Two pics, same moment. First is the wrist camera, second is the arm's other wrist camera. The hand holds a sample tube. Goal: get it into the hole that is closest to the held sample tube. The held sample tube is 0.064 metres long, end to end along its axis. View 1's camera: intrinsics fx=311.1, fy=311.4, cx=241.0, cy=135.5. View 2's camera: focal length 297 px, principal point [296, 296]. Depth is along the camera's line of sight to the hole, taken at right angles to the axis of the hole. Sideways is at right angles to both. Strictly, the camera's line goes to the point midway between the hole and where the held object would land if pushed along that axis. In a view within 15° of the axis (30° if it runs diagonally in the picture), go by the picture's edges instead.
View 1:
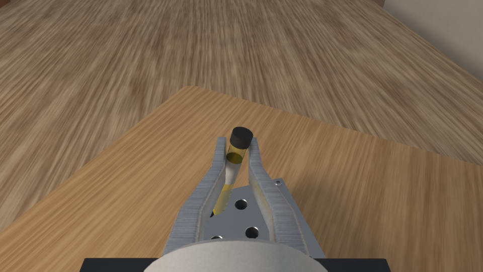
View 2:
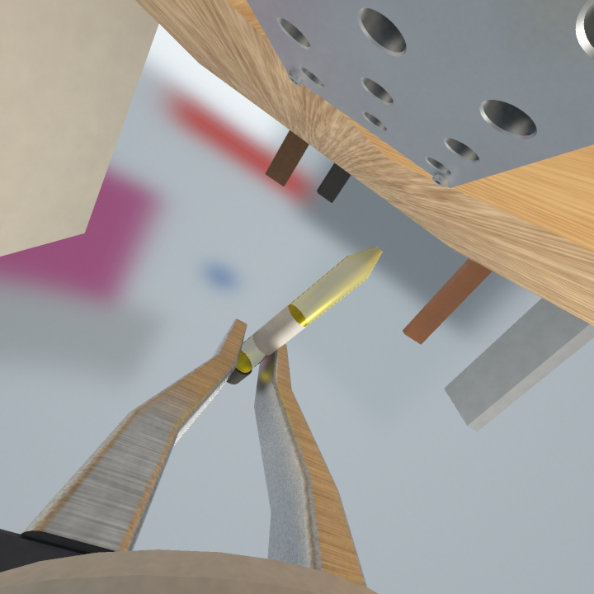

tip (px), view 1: [215, 214]
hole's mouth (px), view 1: [216, 242]
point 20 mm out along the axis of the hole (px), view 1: [215, 224]
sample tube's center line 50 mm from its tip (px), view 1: [235, 154]
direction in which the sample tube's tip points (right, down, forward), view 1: [-0.26, 0.77, 0.59]
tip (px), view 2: [379, 249]
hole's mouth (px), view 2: [461, 150]
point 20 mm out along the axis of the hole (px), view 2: [406, 219]
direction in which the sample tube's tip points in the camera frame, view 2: [0.73, -0.61, -0.30]
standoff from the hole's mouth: 30 mm
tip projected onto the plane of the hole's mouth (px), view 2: [457, 148]
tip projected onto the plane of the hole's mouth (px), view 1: [217, 241]
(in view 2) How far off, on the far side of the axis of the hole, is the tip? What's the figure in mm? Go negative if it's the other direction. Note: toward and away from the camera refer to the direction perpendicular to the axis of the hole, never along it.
0
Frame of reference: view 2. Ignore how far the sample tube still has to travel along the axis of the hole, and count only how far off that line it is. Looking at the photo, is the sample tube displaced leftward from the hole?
Yes
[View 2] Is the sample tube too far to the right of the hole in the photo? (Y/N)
N
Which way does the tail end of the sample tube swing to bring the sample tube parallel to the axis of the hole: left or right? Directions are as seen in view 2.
right
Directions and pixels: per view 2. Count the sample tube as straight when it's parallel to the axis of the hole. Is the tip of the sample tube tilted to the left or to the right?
The tip is tilted to the right.
